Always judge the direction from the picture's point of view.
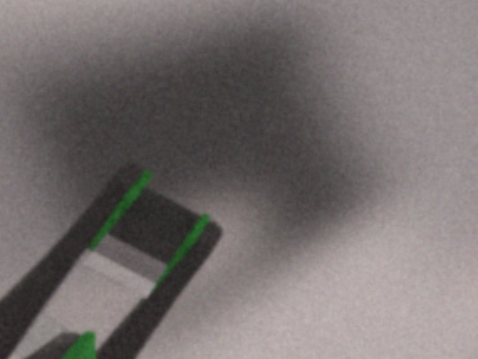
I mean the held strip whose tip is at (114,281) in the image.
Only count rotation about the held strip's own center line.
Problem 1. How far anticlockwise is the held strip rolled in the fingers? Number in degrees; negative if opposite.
13

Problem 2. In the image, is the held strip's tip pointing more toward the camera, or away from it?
Toward
